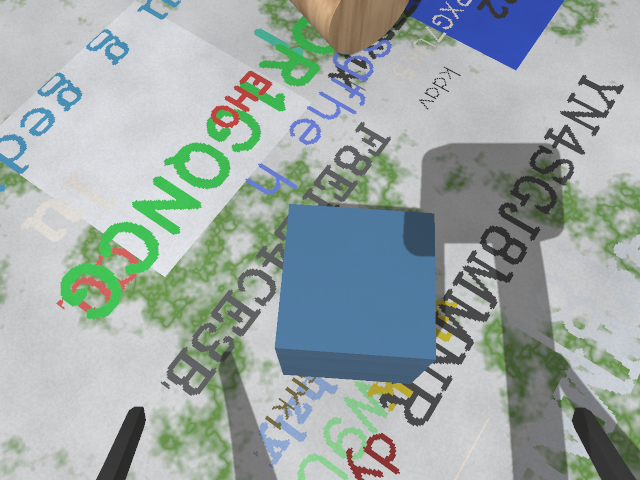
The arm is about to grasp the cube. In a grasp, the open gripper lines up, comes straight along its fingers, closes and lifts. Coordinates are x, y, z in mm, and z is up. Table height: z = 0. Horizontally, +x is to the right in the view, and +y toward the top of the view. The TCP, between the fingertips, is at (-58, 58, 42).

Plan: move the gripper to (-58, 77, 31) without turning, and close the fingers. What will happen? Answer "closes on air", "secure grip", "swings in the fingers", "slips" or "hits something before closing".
secure grip

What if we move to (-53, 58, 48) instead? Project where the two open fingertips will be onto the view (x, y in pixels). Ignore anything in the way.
(161, 410) and (607, 411)
